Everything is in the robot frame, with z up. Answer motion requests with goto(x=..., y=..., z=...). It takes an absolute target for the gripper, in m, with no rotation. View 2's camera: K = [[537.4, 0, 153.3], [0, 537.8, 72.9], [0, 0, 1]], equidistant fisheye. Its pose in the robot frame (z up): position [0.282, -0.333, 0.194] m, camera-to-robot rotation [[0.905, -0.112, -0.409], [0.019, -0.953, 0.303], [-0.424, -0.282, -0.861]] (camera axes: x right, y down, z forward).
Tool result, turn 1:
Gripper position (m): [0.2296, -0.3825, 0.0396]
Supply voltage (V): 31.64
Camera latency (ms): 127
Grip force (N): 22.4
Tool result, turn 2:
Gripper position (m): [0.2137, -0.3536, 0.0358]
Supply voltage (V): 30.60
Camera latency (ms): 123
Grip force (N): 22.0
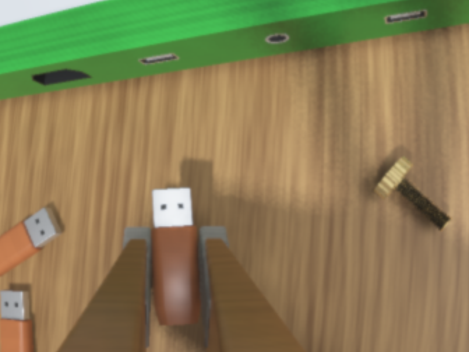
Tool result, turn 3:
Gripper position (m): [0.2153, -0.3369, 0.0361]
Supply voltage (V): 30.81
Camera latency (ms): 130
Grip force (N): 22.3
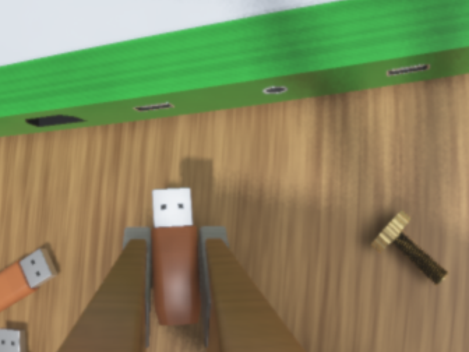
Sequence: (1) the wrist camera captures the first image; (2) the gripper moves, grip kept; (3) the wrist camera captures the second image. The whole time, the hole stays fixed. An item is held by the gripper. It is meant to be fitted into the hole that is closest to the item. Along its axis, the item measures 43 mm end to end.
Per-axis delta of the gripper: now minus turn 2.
[0.0016, 0.0167, 0.0003]
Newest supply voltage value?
30.81 V
